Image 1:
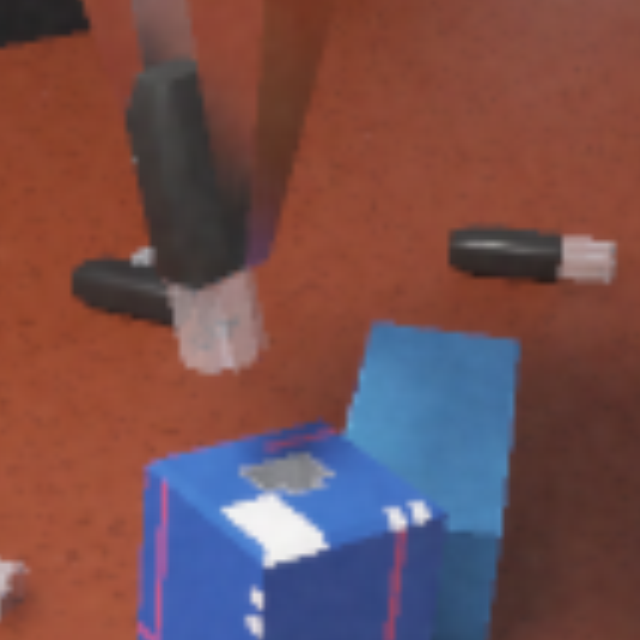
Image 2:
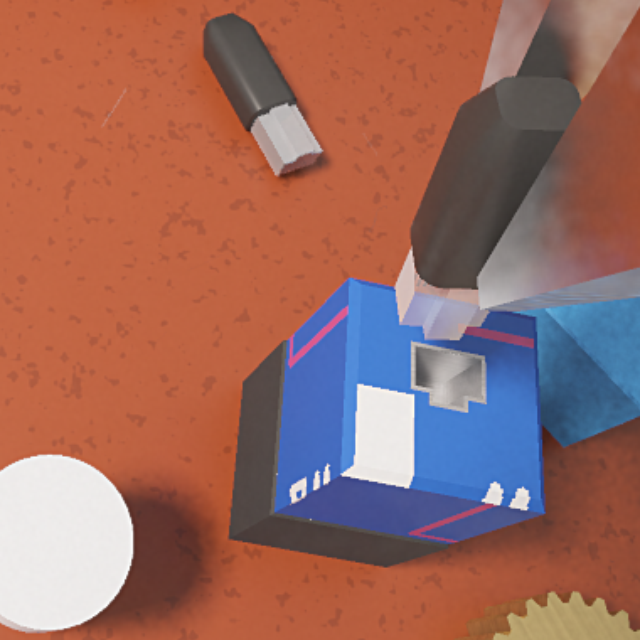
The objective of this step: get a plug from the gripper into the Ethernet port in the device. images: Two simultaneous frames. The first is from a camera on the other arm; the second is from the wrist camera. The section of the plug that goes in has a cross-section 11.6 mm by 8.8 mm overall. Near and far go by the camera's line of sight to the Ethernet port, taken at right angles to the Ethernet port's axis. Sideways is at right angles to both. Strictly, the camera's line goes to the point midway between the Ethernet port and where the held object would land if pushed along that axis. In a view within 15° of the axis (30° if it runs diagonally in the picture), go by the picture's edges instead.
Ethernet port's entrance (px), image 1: (286, 473)
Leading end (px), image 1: (225, 356)
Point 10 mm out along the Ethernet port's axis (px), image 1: (290, 418)
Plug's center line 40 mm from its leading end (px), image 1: (177, 110)
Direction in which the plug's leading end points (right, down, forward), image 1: [0.16, 0.85, 0.50]
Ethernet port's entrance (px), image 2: (448, 372)
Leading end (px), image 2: (436, 307)
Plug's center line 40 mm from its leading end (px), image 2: (522, 137)
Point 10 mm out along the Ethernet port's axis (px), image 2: (477, 353)
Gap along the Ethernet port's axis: 24 mm
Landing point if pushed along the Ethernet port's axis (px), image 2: (372, 357)
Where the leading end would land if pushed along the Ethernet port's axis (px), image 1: (215, 491)
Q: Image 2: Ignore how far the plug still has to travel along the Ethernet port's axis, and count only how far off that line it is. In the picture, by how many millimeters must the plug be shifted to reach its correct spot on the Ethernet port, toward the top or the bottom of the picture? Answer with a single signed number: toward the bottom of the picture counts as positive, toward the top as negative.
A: +9 mm
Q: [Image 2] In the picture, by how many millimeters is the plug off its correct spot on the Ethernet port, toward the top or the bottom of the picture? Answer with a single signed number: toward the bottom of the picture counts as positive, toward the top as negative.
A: -9 mm
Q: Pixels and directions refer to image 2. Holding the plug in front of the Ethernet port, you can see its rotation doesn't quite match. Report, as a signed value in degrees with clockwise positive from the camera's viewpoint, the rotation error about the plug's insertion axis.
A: -6 degrees
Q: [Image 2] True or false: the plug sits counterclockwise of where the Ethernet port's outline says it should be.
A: True.
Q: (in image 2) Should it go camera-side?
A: No.
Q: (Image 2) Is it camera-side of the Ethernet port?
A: Yes.
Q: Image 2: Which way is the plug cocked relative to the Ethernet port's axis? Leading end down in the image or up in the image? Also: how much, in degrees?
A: Down, 13°
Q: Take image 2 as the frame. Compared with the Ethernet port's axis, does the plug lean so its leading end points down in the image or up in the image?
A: Down
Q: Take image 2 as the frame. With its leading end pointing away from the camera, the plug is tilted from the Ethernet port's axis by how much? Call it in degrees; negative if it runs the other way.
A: 5
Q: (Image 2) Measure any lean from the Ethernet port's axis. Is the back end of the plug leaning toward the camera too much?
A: Yes
